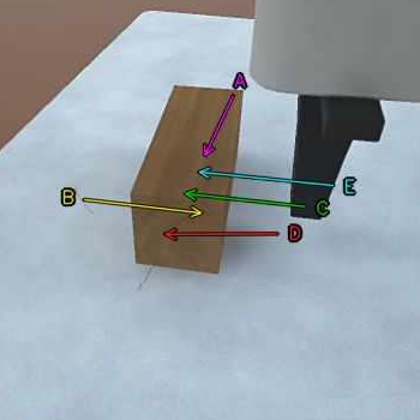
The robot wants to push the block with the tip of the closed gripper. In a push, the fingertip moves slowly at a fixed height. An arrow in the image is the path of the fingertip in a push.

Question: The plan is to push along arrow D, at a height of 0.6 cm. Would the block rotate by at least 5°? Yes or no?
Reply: Yes
